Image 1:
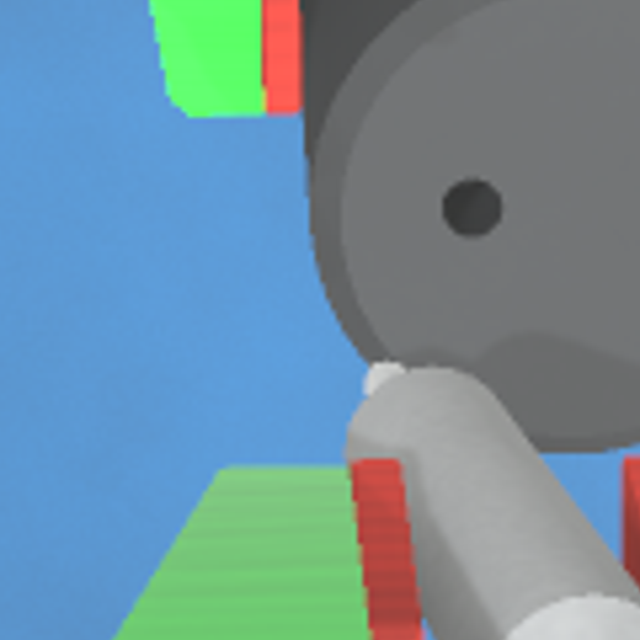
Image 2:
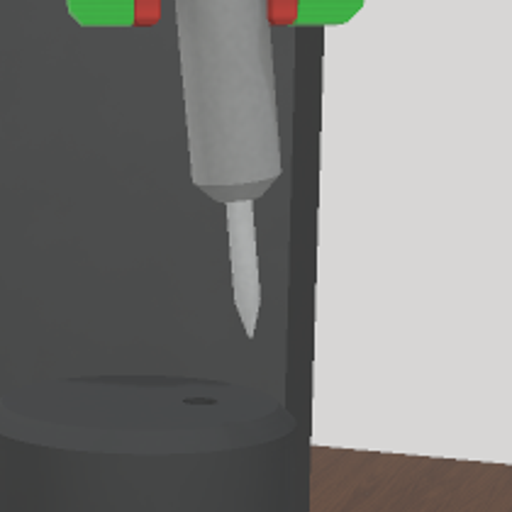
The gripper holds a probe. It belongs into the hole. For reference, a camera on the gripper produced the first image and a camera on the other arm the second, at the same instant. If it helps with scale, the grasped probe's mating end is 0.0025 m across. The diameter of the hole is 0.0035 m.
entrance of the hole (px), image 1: [472, 208]
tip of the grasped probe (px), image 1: [375, 365]
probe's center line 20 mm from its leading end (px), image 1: [442, 470]
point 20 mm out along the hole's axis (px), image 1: [499, 328]
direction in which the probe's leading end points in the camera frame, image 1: [-0.14, -0.16, 0.98]
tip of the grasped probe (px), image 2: [250, 337]
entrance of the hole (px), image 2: [200, 401]
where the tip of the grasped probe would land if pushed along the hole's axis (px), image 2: [249, 386]
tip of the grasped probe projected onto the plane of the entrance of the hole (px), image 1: [372, 334]
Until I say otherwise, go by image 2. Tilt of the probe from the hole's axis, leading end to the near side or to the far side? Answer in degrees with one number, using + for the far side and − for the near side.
6
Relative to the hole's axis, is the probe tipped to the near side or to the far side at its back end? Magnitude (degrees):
6° to the near side
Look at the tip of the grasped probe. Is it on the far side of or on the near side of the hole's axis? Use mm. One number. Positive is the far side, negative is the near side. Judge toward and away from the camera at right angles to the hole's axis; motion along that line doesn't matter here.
8.1
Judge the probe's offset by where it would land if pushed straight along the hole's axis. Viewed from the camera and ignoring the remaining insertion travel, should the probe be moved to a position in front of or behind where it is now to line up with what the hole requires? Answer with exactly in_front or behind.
in_front
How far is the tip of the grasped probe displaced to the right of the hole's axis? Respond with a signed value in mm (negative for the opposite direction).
4.7
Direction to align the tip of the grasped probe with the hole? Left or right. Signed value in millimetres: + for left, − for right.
4.7
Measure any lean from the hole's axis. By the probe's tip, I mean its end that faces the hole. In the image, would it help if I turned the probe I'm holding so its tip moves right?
No
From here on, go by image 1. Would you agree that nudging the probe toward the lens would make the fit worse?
No
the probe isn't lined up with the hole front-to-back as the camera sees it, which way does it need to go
forward, toward the camera
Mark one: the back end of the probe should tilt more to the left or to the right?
left
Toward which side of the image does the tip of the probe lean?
Left
